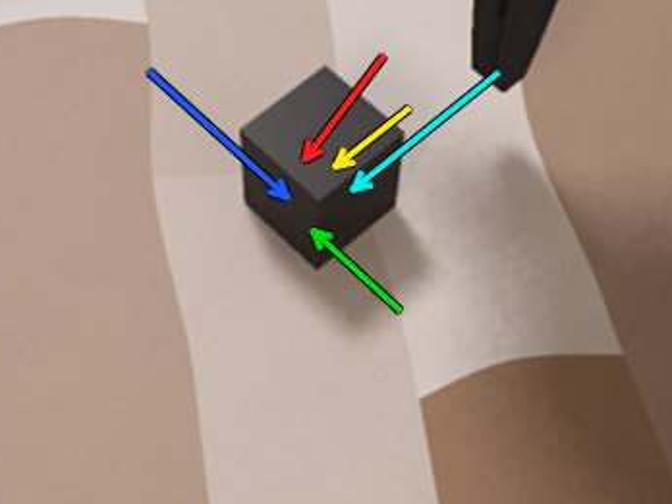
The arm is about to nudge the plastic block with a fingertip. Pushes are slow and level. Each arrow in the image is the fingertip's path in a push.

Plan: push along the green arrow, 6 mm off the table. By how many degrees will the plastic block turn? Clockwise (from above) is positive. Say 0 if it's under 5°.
27
